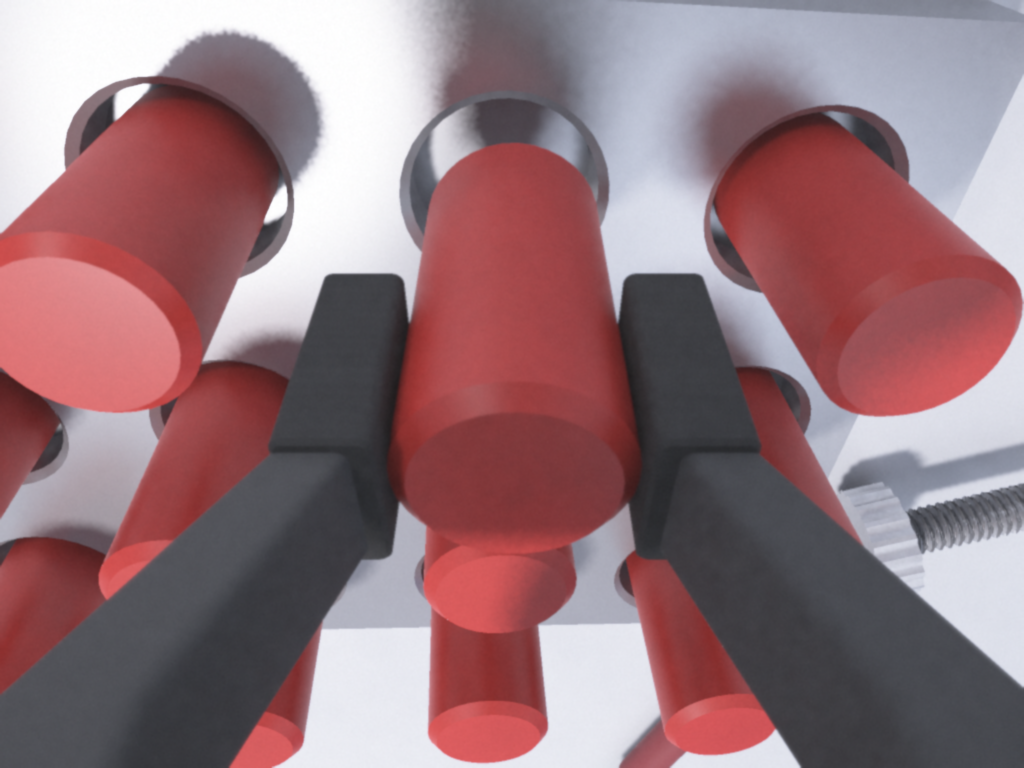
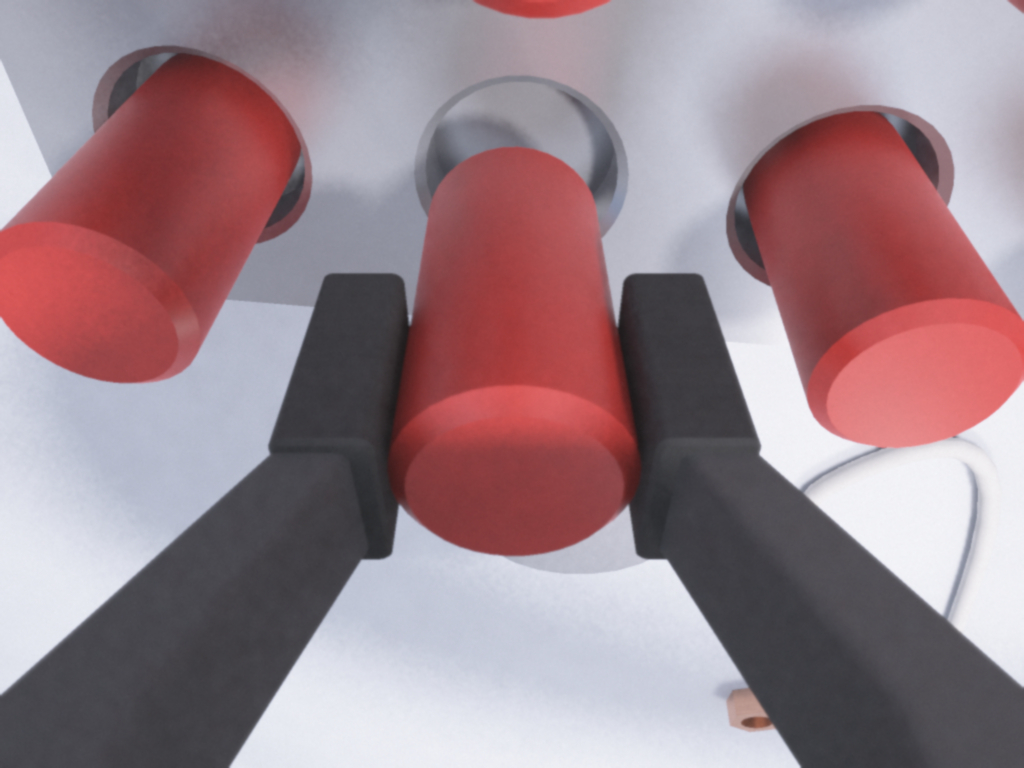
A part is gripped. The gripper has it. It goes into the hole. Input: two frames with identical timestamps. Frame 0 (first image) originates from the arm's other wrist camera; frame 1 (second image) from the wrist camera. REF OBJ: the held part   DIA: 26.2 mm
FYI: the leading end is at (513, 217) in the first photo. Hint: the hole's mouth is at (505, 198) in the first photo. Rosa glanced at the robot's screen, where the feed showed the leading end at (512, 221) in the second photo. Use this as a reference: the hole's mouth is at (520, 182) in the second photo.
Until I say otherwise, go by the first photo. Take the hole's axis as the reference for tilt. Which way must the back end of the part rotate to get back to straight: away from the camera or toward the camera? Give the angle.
Toward the camera, 3°
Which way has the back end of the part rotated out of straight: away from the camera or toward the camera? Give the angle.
Away from the camera, 3°
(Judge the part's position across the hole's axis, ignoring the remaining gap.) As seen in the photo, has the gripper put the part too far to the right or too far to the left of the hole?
It has put it too far to the right.
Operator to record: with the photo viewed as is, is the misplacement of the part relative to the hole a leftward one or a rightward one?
Rightward
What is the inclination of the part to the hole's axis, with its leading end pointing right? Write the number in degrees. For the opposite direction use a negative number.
4
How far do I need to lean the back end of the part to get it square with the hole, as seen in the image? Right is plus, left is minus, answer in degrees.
4°
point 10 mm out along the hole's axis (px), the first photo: (508, 226)
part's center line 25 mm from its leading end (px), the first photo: (513, 314)
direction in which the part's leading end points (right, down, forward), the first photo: [0.00, -0.68, 0.74]
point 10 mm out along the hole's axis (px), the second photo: (517, 215)
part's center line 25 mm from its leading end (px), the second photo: (513, 317)
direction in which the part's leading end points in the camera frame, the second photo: [0.00, -0.68, 0.74]
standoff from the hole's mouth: 9.6 mm
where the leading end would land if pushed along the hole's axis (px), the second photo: (516, 189)
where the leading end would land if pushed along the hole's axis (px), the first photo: (509, 191)
